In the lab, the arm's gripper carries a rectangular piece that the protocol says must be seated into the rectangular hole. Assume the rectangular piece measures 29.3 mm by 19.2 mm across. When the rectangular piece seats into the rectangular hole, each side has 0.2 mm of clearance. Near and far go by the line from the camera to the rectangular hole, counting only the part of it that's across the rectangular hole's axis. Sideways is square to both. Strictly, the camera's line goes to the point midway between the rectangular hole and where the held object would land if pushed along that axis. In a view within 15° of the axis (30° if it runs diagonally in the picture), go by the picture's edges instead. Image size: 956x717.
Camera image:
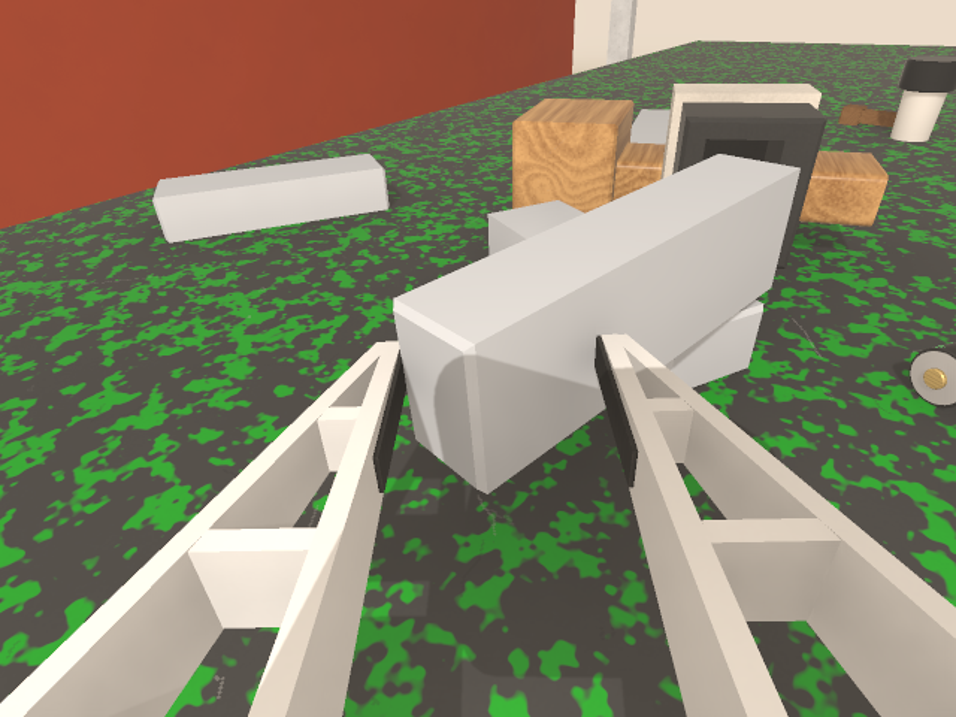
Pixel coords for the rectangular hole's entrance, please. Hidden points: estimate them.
(733, 195)
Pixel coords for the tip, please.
(748, 220)
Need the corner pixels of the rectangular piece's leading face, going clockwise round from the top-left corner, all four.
(725, 158), (796, 171), (770, 280), (708, 260)
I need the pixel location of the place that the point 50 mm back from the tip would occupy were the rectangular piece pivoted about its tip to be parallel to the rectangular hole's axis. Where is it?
(785, 319)
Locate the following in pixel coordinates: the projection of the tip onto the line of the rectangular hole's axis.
(744, 226)
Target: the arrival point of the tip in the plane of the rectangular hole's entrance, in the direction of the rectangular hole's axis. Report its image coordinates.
(736, 189)
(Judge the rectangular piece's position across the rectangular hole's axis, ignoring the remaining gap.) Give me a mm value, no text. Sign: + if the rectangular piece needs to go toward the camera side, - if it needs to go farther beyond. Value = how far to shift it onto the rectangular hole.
-1
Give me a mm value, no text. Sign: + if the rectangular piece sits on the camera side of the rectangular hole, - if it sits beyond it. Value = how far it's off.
1
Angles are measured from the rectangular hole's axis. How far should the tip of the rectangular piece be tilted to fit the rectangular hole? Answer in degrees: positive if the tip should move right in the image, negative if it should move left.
-31°
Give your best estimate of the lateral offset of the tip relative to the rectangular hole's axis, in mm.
2 mm
